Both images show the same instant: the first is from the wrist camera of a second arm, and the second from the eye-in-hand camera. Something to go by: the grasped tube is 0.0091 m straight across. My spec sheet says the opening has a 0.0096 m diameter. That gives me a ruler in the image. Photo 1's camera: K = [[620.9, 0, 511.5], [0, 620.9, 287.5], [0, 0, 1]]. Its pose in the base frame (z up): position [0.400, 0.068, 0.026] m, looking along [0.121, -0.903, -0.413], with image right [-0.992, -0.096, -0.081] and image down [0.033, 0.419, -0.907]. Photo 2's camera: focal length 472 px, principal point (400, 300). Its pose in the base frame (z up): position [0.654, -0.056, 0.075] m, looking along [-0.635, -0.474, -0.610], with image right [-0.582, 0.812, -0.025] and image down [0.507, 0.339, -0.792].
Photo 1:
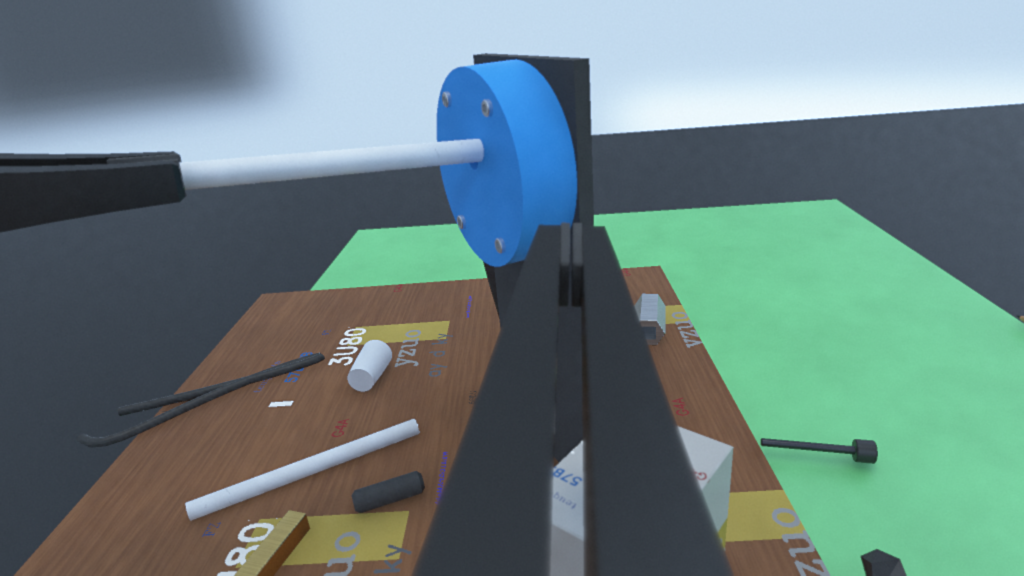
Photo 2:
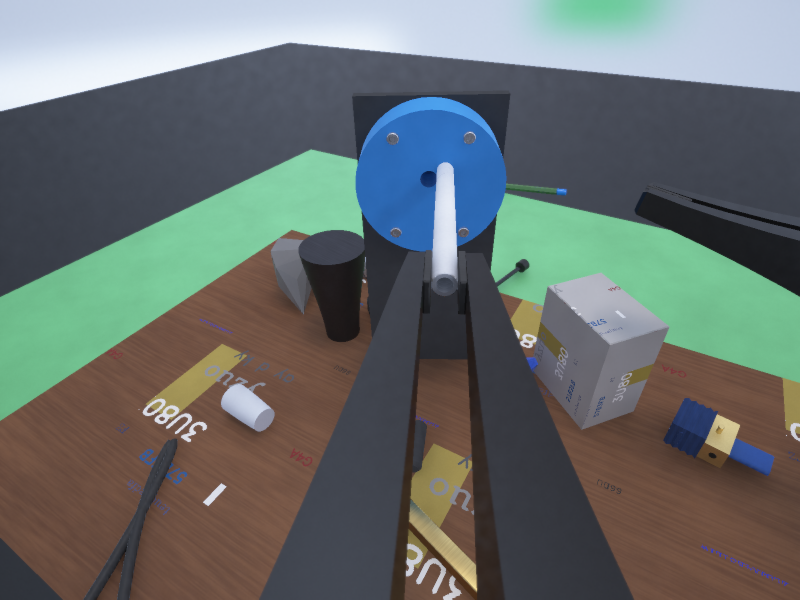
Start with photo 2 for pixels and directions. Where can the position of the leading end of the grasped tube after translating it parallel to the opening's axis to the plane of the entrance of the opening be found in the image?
(445, 170)

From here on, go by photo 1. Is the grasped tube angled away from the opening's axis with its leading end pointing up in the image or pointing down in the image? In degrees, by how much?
down, 5°

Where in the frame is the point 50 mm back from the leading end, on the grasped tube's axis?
(355, 161)

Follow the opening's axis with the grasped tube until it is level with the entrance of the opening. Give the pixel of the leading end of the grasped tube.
(480, 150)

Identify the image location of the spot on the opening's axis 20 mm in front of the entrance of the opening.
(428, 167)

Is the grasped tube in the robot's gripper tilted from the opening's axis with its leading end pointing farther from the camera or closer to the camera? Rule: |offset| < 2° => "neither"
neither

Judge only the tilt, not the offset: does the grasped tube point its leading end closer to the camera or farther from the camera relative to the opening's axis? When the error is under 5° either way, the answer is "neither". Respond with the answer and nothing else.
neither

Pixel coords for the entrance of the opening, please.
(472, 158)

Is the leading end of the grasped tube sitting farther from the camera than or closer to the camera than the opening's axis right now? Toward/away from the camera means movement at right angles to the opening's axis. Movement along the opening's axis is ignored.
closer

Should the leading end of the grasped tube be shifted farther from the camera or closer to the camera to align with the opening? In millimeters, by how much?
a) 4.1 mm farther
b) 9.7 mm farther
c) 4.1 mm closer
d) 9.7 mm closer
b

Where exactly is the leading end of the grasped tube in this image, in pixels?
(479, 150)

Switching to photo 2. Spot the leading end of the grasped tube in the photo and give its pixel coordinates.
(445, 170)

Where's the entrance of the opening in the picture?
(428, 179)

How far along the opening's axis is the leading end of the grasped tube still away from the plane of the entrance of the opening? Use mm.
0.6 mm

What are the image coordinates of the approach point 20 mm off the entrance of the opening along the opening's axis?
(429, 195)

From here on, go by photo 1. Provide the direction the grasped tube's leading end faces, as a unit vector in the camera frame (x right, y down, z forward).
[0.90, -0.17, 0.39]

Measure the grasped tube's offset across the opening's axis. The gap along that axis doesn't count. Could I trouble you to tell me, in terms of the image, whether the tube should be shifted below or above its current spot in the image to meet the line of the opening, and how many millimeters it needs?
Below, 2.9 mm

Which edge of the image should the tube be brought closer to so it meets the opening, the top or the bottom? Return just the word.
bottom
